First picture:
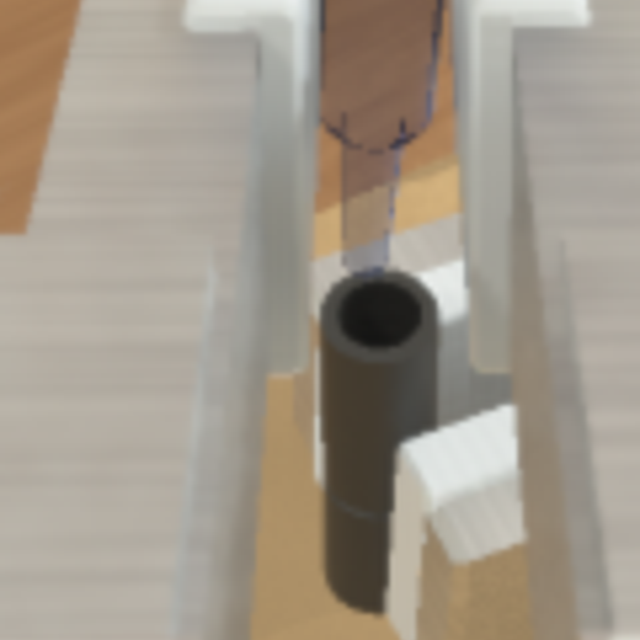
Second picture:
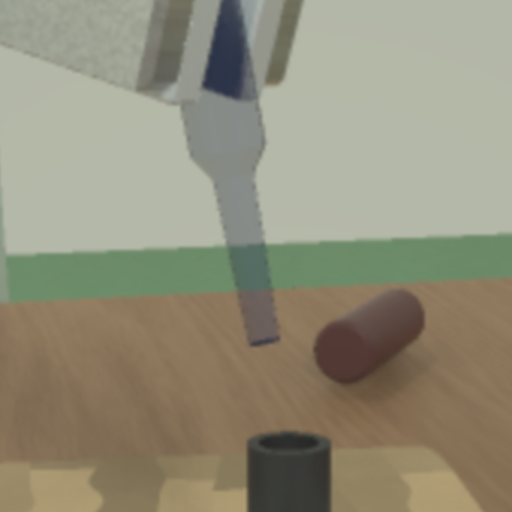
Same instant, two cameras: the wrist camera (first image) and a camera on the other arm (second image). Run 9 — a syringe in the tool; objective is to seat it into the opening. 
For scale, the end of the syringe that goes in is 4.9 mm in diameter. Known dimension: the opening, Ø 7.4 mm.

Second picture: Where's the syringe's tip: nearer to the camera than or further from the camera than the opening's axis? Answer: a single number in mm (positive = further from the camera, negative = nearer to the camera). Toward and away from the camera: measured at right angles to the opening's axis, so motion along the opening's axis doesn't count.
2.9
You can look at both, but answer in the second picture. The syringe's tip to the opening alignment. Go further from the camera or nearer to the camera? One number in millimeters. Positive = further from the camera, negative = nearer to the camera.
-2.9
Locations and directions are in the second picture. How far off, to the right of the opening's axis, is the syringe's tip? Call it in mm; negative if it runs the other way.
-3.0
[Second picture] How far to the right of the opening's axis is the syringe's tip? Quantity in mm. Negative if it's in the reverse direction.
-3.0
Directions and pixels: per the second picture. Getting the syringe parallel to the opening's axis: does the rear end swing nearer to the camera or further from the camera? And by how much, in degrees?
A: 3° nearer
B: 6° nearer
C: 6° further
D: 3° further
A
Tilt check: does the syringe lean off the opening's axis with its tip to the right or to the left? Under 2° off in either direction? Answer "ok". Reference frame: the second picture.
right
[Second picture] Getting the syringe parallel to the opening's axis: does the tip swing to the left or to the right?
left
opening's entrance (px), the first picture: (379, 314)
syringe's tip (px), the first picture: (364, 257)
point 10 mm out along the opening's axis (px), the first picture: (380, 236)
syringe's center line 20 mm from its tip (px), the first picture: (373, 121)
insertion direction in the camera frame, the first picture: [-0.01, 0.81, 0.59]
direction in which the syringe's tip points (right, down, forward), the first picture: [-0.05, 0.69, 0.72]
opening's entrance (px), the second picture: (288, 442)
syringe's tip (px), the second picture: (264, 342)
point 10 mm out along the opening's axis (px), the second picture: (288, 362)
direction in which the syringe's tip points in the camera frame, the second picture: [0.18, 0.94, 0.28]
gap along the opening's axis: 11.8 mm
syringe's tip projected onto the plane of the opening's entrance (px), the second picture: (264, 436)
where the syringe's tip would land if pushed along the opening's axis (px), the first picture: (363, 350)
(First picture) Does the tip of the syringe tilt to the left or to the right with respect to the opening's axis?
left
